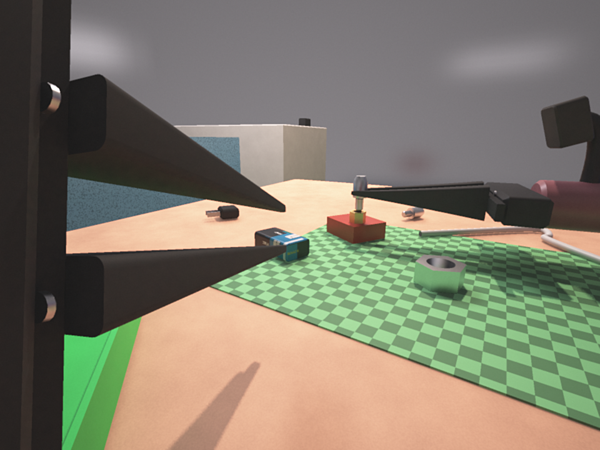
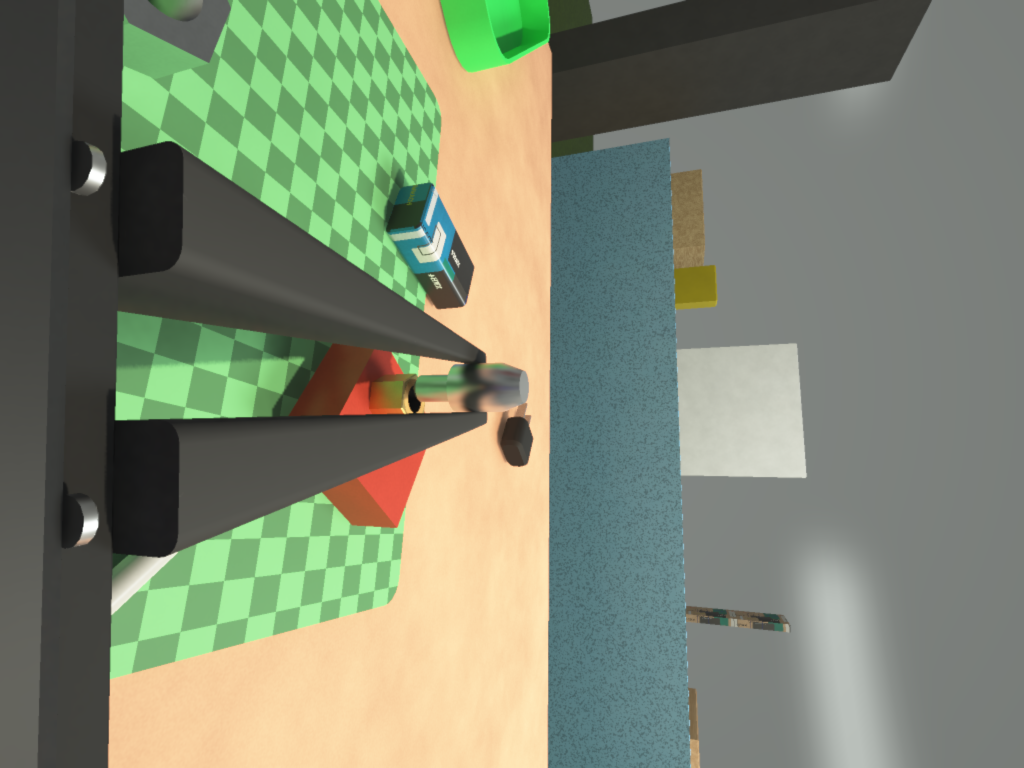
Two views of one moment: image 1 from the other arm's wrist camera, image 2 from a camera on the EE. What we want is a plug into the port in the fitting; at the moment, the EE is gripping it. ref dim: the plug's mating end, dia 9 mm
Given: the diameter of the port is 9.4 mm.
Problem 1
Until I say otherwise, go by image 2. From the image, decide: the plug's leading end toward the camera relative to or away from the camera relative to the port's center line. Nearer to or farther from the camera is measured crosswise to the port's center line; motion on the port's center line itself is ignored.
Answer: toward
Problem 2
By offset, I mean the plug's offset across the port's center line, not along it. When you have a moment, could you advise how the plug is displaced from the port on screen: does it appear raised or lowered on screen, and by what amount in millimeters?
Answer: Raised, 4 mm
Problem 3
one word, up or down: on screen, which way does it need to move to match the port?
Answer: down
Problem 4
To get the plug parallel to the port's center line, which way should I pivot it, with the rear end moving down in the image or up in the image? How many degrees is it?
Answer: 1° up
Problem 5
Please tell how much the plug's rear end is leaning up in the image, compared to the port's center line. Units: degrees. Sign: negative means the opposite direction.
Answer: -1
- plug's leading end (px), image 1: (358, 210)
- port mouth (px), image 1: (358, 211)
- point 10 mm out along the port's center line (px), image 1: (358, 202)
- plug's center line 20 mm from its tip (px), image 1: (360, 191)
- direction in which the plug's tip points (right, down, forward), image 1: [-0.01, 0.97, 0.25]
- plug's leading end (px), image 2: (418, 388)
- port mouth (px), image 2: (414, 399)
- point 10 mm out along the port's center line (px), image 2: (441, 398)
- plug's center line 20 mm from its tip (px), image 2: (473, 387)
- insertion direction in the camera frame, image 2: [-0.95, 0.03, 0.31]
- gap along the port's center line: 2 mm
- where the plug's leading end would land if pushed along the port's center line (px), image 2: (412, 388)
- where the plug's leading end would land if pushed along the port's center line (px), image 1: (358, 212)
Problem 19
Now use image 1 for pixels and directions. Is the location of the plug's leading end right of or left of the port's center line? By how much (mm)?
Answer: 1 mm right
